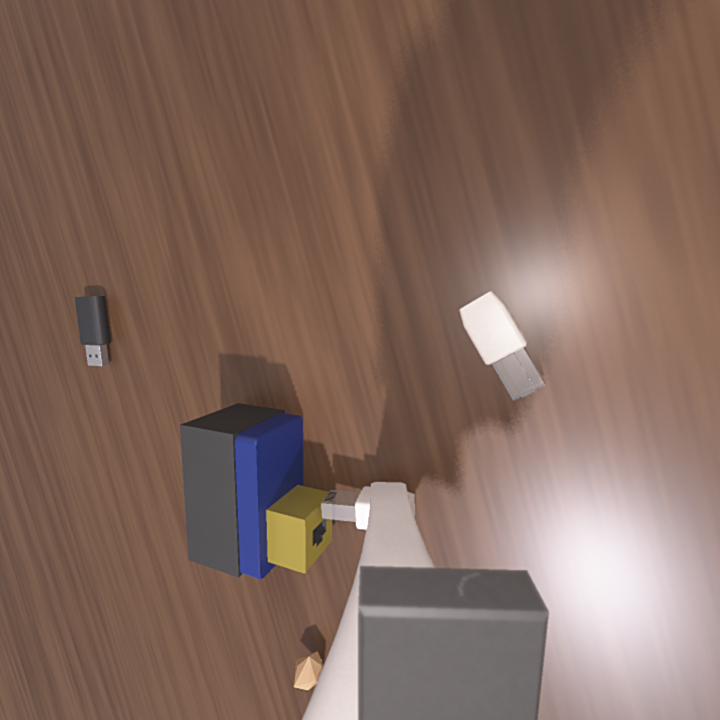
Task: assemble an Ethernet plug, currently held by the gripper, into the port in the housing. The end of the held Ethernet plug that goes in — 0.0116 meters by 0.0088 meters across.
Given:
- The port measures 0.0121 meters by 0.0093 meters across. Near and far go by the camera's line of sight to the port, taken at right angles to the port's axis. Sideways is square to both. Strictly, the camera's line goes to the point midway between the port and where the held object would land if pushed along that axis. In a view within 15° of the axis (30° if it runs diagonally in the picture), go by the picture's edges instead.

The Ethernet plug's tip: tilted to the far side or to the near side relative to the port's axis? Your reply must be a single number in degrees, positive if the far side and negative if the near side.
-5
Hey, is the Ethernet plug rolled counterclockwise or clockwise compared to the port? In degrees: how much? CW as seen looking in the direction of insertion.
1 degree counterclockwise
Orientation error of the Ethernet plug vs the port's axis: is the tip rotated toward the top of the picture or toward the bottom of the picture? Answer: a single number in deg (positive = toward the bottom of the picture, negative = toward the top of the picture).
+8
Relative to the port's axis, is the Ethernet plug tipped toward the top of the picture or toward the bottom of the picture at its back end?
up
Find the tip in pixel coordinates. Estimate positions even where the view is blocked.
(326, 503)
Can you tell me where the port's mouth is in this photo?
(319, 531)
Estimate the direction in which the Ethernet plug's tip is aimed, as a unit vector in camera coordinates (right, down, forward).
[-0.96, 0.01, 0.27]
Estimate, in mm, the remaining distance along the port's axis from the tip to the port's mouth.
1.1 mm
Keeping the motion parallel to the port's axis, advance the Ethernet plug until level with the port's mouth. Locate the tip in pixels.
(323, 502)
